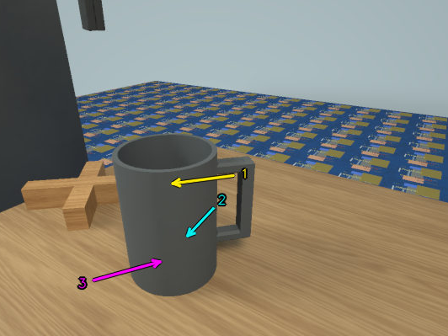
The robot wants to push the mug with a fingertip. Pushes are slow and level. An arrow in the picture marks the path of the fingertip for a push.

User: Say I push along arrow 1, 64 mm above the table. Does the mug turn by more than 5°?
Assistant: Yes
